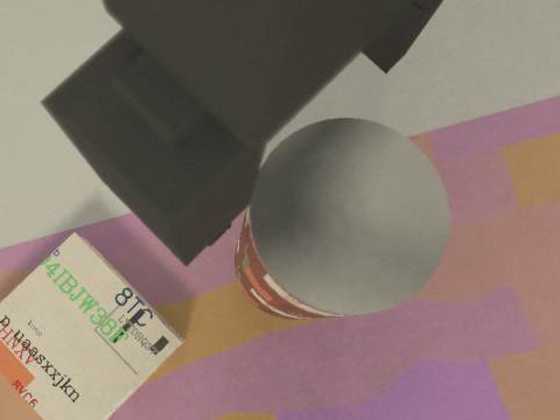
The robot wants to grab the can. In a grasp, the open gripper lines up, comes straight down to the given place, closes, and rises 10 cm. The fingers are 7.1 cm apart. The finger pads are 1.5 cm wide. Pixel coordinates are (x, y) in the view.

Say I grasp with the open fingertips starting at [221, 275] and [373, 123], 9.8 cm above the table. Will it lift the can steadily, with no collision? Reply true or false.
true
